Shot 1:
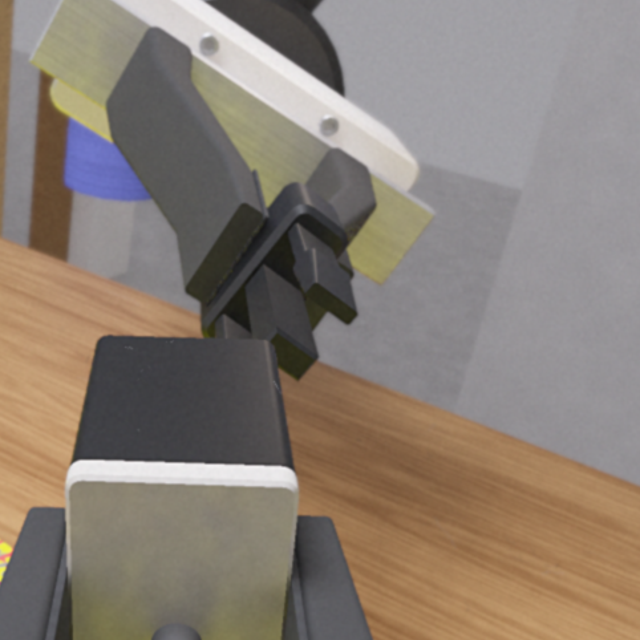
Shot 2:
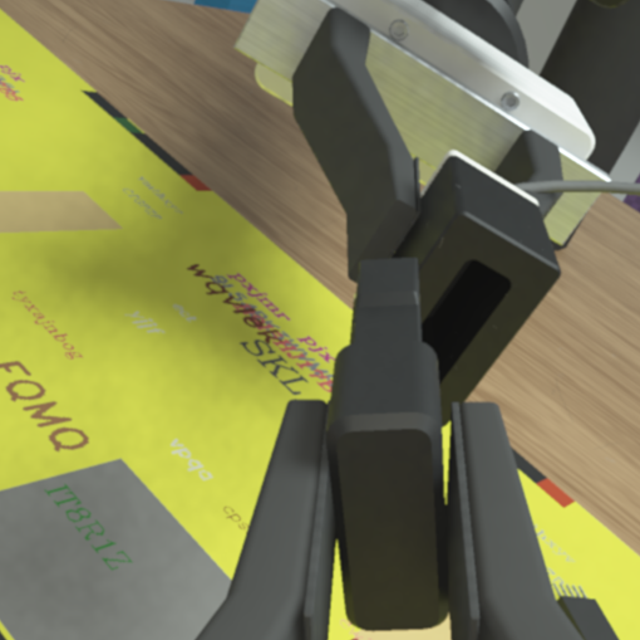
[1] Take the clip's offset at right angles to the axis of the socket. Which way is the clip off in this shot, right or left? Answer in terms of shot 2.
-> It's off to the left.
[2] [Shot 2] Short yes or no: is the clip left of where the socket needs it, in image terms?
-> Yes
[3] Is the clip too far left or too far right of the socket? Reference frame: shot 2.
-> left
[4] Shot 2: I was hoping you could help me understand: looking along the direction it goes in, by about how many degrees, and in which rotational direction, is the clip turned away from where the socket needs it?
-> 34.8° counterclockwise
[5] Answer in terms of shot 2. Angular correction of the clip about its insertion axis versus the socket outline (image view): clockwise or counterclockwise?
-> clockwise
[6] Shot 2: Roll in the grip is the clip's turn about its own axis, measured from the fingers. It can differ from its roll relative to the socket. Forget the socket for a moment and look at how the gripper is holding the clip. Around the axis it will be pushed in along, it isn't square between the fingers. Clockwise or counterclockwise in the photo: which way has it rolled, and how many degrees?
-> counterclockwise, 4.2 degrees
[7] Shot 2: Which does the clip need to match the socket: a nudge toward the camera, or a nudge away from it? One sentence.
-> It needs a nudge away from the camera.
